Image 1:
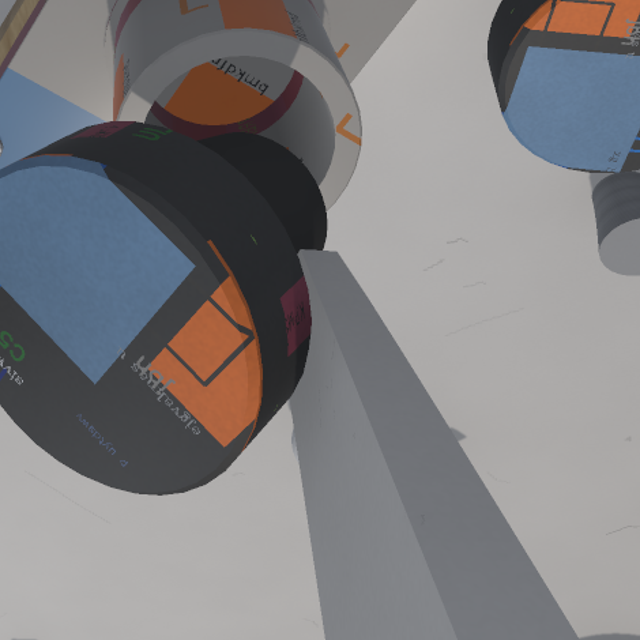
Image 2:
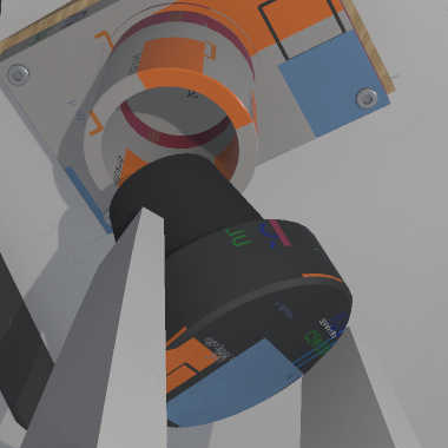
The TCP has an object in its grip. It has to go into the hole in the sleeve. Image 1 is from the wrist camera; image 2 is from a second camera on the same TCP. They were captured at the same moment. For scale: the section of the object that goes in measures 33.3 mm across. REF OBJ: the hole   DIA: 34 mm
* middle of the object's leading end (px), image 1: (249, 211)
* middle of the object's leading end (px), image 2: (164, 194)

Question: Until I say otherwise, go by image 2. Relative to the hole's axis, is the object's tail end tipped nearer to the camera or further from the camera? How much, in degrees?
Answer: 19 degrees further

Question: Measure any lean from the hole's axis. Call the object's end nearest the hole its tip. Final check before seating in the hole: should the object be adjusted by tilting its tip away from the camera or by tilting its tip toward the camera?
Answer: It should be adjusted by tilting its tip 19° away from the camera.
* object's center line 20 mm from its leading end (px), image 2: (200, 264)

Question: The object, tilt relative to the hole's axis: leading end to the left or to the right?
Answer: left

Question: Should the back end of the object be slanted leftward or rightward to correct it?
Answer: It should be slanted leftward.
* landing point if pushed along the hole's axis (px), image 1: (236, 146)
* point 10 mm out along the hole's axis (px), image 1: (243, 175)
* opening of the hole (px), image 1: (237, 147)
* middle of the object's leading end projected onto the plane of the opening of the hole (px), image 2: (170, 150)
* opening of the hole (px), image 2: (170, 150)
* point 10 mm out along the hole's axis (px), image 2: (167, 169)
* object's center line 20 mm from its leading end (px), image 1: (184, 261)
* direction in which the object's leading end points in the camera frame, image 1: [0.55, -0.36, 0.75]

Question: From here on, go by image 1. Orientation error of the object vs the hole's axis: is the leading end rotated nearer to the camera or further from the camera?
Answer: further

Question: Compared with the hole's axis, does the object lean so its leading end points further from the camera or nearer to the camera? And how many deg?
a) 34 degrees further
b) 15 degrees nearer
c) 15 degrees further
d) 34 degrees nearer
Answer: c
